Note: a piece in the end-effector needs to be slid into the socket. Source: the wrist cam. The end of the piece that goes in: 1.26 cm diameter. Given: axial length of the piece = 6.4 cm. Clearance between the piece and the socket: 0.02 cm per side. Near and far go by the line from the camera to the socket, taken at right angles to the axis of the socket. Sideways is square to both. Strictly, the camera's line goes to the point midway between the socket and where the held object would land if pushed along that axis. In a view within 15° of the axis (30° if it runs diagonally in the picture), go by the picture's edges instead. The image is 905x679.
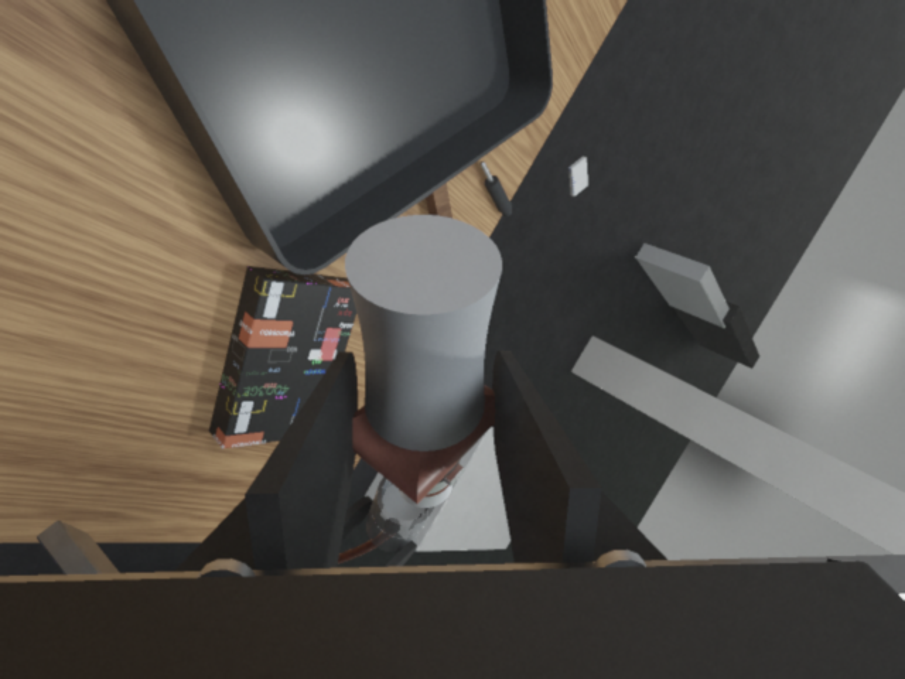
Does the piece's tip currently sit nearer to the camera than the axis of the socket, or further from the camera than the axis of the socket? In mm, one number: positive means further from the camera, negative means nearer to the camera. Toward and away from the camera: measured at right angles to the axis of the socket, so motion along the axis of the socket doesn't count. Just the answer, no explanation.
-3.5
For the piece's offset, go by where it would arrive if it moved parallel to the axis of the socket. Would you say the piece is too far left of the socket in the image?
No
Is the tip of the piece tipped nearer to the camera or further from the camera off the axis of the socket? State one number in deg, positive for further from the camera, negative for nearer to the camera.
-1
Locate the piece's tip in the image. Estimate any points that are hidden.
(425, 483)
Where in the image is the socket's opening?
(406, 495)
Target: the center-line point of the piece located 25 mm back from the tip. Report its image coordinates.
(424, 419)
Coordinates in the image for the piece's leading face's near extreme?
(414, 505)
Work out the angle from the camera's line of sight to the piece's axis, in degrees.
29°
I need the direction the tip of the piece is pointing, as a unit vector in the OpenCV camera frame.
[-0.03, 0.68, 0.73]
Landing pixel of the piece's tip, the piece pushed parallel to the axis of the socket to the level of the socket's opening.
(410, 512)
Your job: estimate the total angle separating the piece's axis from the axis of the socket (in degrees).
13°
